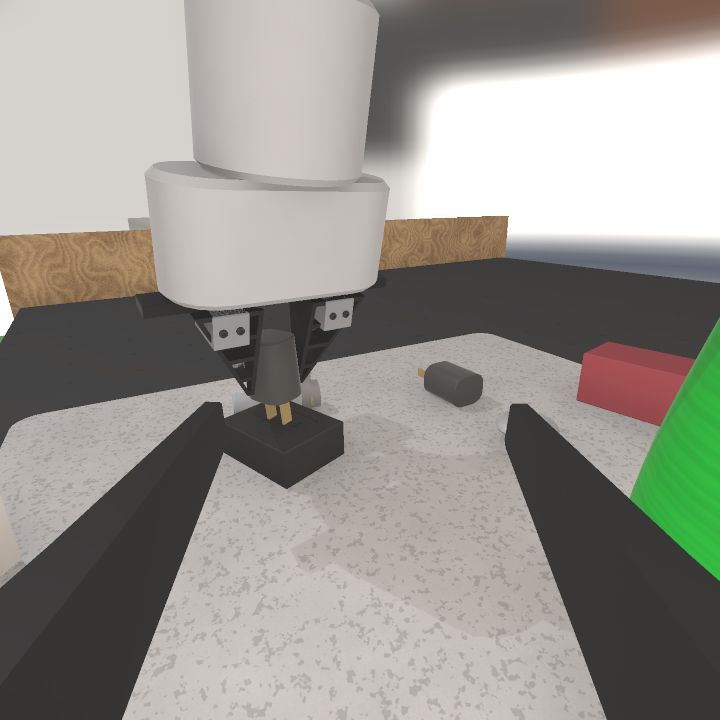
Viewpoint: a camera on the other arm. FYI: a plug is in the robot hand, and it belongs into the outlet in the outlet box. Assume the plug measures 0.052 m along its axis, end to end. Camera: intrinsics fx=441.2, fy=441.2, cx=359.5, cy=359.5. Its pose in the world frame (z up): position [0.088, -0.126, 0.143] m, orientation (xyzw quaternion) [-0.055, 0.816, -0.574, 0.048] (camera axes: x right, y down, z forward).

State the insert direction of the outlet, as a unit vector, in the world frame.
[0.00, 0.00, -1.00]

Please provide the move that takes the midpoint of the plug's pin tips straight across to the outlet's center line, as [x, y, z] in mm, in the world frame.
[-5.5, -1.9, 0.0]

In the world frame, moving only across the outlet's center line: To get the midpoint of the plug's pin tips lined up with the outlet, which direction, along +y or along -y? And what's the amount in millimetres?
-y, 2 mm

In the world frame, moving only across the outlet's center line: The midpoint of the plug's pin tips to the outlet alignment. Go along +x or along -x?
-x

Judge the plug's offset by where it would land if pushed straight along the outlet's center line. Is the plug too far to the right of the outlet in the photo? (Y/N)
N

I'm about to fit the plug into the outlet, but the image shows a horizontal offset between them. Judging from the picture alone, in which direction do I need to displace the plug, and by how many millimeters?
Right, 6 mm.

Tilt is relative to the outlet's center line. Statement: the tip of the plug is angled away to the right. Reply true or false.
true

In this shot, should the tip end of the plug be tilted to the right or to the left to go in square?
It should be tilted to the left.

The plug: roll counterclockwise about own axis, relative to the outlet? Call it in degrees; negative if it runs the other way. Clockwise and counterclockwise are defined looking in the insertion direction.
3

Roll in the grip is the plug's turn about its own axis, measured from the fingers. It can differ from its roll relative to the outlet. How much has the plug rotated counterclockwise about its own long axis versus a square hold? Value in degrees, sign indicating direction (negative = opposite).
18

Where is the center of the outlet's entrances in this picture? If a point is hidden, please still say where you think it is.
x=289, y=421

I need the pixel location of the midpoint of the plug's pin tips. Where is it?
x=279, y=420

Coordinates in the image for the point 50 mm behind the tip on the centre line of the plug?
x=266, y=339

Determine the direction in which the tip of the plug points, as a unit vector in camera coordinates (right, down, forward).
[0.07, 0.93, 0.36]

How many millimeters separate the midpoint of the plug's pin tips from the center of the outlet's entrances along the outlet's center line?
2 mm

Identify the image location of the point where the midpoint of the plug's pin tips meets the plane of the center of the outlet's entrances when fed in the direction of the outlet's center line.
x=280, y=422

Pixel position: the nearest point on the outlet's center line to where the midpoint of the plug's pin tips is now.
x=289, y=419

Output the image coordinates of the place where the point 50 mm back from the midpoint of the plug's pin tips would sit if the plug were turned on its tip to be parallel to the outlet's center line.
x=272, y=338
